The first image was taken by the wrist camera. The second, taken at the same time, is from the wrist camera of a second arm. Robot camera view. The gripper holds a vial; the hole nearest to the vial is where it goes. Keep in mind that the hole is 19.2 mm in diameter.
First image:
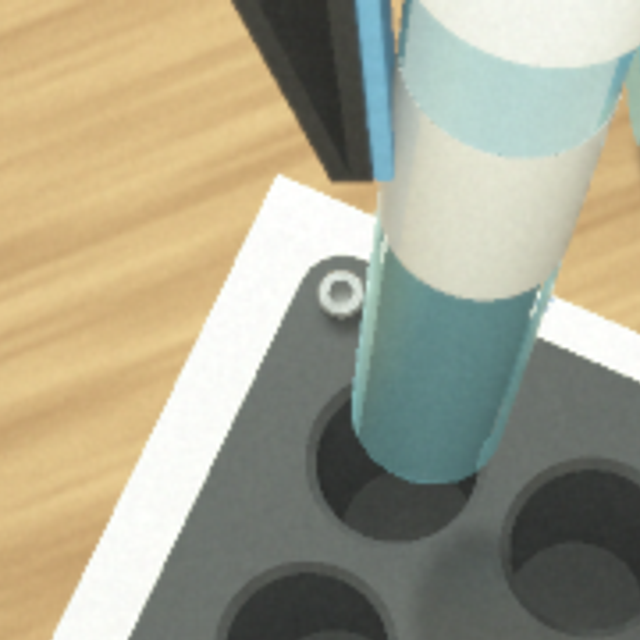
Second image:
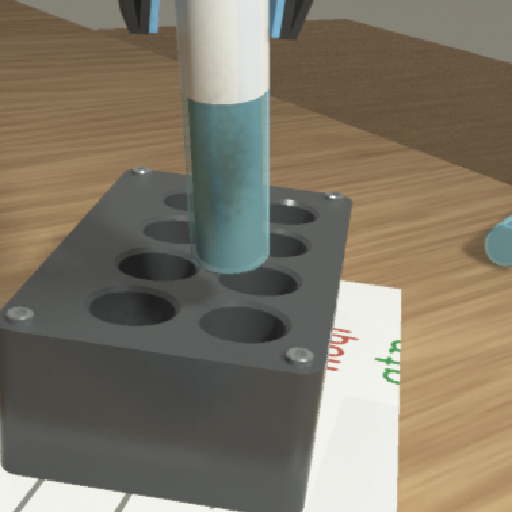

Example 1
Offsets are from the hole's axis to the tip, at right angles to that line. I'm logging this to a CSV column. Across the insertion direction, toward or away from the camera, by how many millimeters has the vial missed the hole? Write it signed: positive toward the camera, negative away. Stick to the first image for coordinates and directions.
0.9

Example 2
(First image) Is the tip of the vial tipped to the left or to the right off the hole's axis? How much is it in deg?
9° left

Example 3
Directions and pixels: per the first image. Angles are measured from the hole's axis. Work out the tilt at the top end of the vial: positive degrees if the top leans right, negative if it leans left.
+9°

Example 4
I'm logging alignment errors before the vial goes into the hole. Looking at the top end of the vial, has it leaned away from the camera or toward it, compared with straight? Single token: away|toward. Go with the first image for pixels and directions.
away

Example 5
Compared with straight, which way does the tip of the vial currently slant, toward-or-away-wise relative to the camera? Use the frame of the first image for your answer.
Toward the camera

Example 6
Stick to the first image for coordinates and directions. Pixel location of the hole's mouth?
[396, 459]

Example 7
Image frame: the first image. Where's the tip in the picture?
[427, 416]

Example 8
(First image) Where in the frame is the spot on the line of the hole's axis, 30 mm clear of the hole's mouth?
[379, 360]

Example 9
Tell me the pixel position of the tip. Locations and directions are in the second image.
[230, 256]

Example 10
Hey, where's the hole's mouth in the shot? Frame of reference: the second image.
[243, 320]

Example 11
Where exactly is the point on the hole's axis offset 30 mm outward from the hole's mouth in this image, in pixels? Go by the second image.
[255, 188]

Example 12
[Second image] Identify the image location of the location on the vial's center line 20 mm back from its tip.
[227, 169]

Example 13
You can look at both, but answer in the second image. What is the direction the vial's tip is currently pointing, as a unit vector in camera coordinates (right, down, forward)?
[0.02, 0.77, 0.64]

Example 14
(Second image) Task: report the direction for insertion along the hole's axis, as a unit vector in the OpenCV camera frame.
[-0.08, 0.86, 0.51]

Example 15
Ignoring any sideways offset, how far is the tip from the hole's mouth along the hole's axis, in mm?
15.2 mm

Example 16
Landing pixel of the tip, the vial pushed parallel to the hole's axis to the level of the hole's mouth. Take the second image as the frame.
[224, 321]

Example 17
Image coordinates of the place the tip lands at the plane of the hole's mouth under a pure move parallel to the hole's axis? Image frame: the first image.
[432, 462]

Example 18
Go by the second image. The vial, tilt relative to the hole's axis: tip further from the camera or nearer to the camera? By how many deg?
10° further

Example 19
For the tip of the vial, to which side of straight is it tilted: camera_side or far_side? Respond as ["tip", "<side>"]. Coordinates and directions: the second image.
["tip", "far_side"]
